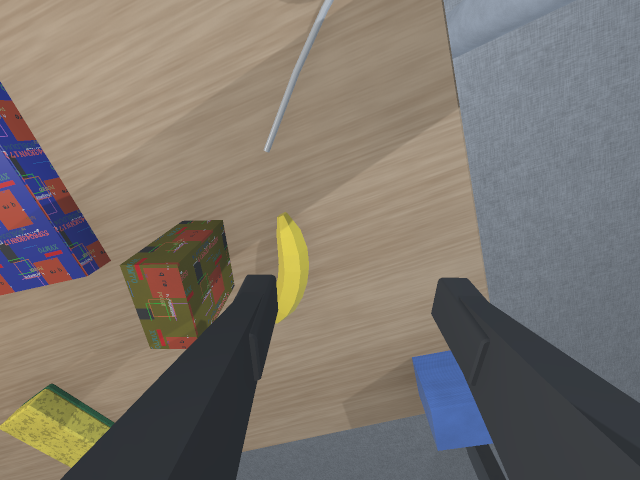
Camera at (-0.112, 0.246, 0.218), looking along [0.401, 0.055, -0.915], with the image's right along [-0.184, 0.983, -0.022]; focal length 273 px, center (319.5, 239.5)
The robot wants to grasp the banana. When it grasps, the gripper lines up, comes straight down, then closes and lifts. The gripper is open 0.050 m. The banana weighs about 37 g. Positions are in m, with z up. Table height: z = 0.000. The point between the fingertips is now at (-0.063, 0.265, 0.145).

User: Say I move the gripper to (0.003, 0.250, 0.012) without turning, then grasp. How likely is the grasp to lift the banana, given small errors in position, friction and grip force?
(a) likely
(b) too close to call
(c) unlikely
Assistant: b

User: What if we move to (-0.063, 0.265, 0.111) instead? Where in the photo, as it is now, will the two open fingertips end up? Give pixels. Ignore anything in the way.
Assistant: (290, 248) and (405, 250)

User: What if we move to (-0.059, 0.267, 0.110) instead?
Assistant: (291, 257) and (404, 258)

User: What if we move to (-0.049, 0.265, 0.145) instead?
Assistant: (272, 327) and (419, 330)

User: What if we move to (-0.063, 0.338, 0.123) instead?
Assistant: (461, 292) and (585, 294)
